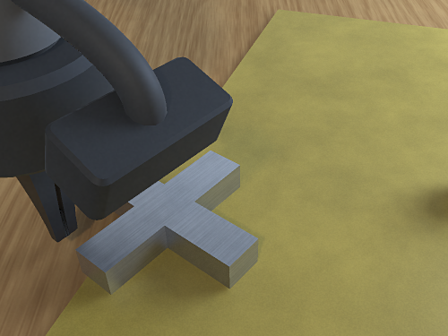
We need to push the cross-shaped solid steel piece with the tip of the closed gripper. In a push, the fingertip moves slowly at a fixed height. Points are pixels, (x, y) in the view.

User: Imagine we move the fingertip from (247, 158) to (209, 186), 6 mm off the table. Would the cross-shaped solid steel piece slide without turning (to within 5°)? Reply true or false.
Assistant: true

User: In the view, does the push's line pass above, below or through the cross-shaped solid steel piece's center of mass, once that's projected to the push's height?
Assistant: Through it

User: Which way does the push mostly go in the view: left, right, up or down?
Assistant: left
